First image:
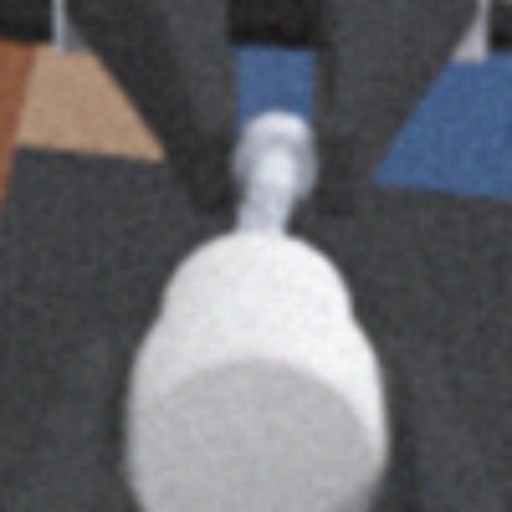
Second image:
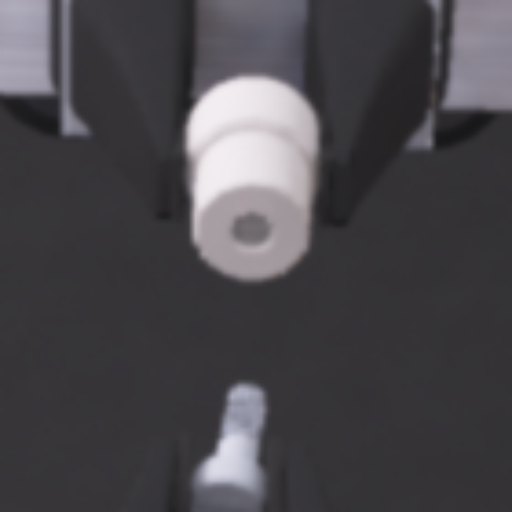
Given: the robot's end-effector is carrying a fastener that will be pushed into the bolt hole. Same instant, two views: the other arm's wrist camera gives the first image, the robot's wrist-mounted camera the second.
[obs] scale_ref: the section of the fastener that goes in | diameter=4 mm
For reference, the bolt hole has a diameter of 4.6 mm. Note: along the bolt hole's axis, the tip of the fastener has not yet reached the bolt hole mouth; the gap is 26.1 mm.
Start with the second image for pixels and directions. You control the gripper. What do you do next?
Tilt the fastener's tail end 5° to the right and 6° away from the viewer, pivoting on its tip. Move the fastener 4.4 mm toward the viewer. Then push it straight in.
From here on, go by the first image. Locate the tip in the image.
x=256, y=246
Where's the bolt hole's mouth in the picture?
x=255, y=318
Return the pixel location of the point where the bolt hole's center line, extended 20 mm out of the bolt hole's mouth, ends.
x=255, y=222
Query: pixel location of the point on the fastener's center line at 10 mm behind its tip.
x=267, y=196
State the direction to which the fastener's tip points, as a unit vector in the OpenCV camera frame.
[-0.10, 0.37, -0.92]
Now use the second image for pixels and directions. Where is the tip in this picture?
x=247, y=400
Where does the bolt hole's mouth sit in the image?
x=252, y=232
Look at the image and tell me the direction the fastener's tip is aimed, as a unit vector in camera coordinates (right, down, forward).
[0.12, -0.48, 0.87]
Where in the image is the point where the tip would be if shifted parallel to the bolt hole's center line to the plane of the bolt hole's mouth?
x=249, y=264
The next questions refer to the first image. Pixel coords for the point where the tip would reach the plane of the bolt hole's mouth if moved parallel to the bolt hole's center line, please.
x=256, y=373
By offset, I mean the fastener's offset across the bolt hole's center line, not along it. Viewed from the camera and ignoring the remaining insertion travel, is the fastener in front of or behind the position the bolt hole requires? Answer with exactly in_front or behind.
behind
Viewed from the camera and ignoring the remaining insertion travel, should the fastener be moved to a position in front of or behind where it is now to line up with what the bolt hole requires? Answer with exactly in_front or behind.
in_front
